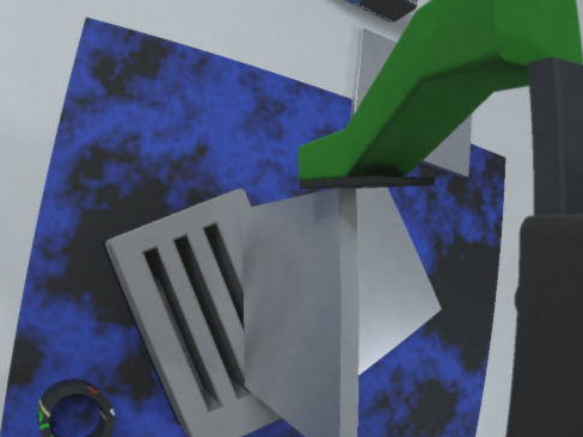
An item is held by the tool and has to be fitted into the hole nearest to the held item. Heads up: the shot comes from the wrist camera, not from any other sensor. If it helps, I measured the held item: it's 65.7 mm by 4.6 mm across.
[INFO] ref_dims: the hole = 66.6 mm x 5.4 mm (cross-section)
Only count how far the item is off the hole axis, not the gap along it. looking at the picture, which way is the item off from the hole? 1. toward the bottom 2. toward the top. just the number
2
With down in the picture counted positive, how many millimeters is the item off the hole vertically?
-3.8 mm
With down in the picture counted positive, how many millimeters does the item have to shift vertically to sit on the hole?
3.8 mm
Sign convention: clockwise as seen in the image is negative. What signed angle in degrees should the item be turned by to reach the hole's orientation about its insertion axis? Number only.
21
